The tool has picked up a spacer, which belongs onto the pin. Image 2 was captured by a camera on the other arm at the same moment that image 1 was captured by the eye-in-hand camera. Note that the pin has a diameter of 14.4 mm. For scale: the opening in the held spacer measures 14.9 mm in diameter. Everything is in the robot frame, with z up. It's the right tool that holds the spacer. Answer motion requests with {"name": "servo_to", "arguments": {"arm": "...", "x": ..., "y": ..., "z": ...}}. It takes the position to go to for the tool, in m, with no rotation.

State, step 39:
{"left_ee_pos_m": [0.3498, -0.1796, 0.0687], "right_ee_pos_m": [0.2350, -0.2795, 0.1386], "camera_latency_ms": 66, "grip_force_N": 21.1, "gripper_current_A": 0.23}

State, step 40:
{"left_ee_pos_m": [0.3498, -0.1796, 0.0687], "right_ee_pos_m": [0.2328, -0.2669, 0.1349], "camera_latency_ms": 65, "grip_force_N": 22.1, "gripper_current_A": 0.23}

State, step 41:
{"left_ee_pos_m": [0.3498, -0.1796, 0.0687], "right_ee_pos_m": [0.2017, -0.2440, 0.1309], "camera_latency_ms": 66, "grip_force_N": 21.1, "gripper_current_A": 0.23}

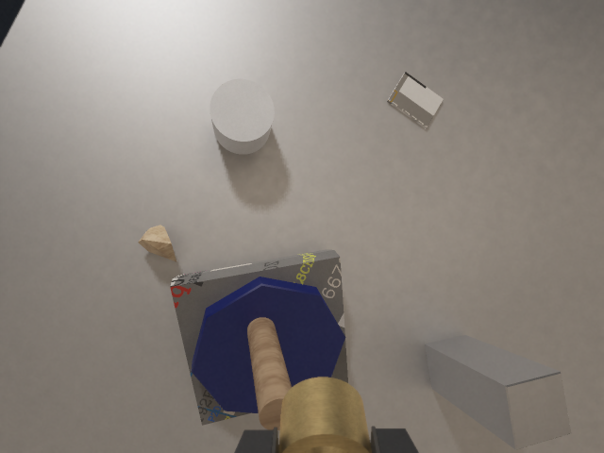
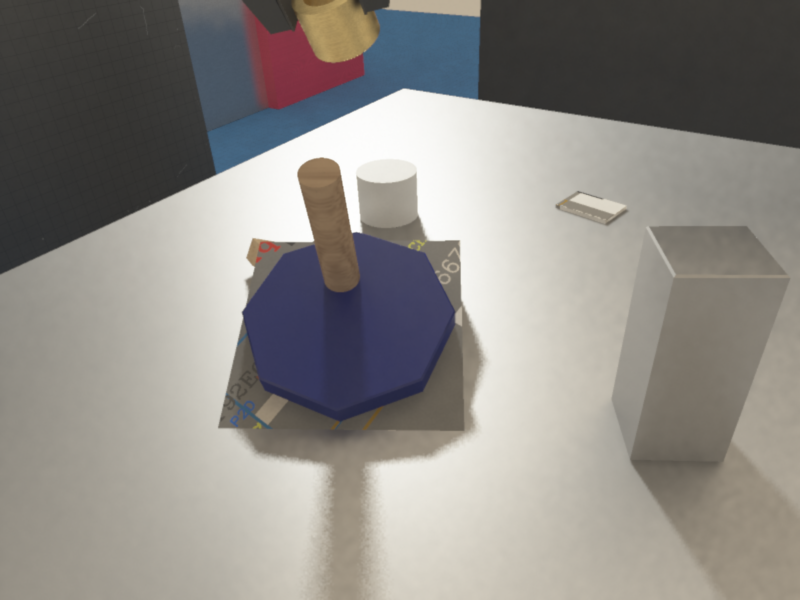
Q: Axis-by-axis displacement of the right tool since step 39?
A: [-0.0333, 0.0355, -0.0077]

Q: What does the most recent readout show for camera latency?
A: 66 ms
